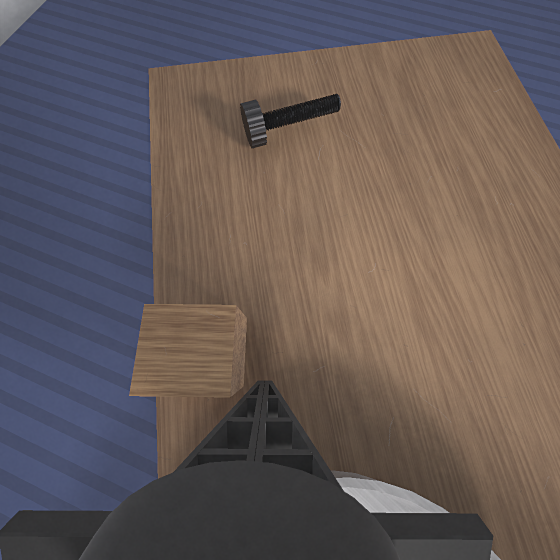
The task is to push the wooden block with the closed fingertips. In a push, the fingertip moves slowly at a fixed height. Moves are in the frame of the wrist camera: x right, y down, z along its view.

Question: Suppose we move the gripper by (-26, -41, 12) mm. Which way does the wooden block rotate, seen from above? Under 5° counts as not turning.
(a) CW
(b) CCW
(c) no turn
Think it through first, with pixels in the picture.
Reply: The push goes from (264, 392) to (222, 313).
In the picture, it goes mostly up.
The center of mass is at (199, 349). Projected to the push's height, it's at (204, 350).
The push's line passes right of the center of mass.
Pushing up, right of the center of mass, turns it counterclockwise.
Answer: b
